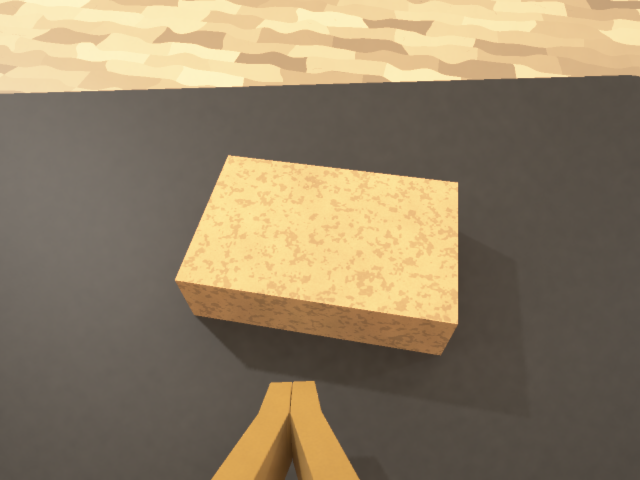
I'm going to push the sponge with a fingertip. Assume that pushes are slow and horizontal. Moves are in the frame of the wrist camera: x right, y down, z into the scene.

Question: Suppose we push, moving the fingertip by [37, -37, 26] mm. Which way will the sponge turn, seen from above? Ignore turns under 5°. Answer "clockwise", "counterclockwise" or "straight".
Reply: counterclockwise
